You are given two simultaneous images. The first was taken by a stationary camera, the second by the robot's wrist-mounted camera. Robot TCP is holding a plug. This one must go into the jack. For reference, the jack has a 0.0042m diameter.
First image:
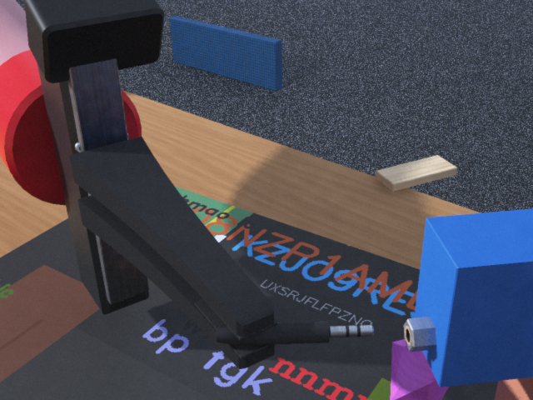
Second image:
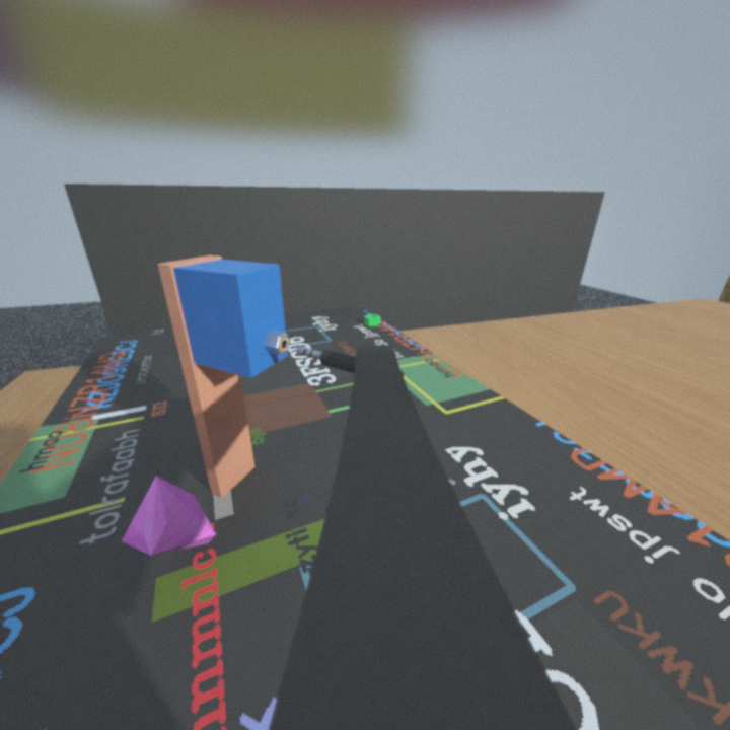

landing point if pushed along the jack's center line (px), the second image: [279, 346]
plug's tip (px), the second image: [298, 350]
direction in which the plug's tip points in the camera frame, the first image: [1.00, -0.03, 0.00]

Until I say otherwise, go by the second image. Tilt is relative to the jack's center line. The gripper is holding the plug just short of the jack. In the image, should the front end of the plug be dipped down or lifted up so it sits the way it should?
down
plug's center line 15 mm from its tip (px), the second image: [326, 357]

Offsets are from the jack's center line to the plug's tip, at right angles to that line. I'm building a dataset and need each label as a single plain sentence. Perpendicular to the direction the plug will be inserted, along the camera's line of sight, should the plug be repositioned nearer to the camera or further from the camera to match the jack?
It should be repositioned further from the camera.

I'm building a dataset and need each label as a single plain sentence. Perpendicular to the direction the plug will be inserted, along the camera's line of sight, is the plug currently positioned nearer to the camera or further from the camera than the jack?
It is positioned nearer to the camera.
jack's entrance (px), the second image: [284, 344]
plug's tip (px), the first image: [373, 330]

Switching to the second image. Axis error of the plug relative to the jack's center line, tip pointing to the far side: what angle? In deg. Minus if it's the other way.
5

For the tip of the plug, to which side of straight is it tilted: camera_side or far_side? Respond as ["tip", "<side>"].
["tip", "far_side"]
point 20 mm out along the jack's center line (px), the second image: [322, 351]
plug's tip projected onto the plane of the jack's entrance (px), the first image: [404, 327]
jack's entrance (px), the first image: [408, 335]

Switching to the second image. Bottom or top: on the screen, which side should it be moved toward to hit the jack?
top

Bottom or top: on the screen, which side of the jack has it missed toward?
bottom
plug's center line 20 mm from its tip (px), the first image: [308, 332]
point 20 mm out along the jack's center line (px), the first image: [344, 341]
